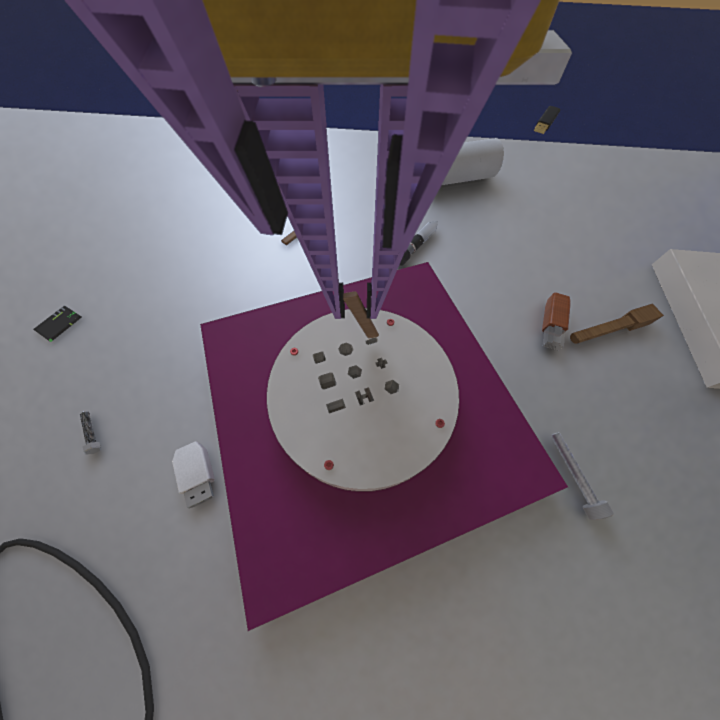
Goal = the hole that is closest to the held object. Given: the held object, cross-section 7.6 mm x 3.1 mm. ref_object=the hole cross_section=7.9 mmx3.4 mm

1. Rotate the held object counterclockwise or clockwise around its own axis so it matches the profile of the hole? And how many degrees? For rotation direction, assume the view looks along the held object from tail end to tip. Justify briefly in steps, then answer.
Across its tip, its midline runs from [366, 336] to [379, 334]
Matched to the hole, that would run from [367, 338] to [378, 332]
So it's rolled about 20° clockwise
=> Counterclockwise, 20°
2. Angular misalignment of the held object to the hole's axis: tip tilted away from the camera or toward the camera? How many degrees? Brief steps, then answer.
Tip at [372, 335]
30 mm back along its center line: [358, 310]
If it were straight, that would be at [375, 304]
The difference has a component of 5.9 px toward the camera
At about 1.6 px/mm, that's 5.9 / 1.6 = 3.7 mm
Its tail end leans asin(3.7 / 30) = 7° that way, so its tip points away from the camera
=> Away, 7°
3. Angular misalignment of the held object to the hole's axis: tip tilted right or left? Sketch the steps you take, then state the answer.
Tip at [372, 335]
30 mm back along its center line: [358, 310]
If it were straight, that would be at [375, 304]
The difference has a component of 16.6 px left
At about 1.96 px/mm, that's 16.6 / 1.96 = 8.5 mm
Its tail end leans asin(8.5 / 30) = 16° that way, so its tip points right
=> Right
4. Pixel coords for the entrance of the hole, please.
[371, 341]
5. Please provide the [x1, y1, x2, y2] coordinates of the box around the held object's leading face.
[366, 332, 379, 338]
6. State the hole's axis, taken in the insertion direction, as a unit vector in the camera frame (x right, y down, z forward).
[-0.01, 0.45, 0.89]
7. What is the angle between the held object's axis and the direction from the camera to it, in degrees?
29°
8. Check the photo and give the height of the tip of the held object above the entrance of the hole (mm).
7.7 mm
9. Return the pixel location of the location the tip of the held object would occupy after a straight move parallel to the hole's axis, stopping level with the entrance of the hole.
[372, 342]
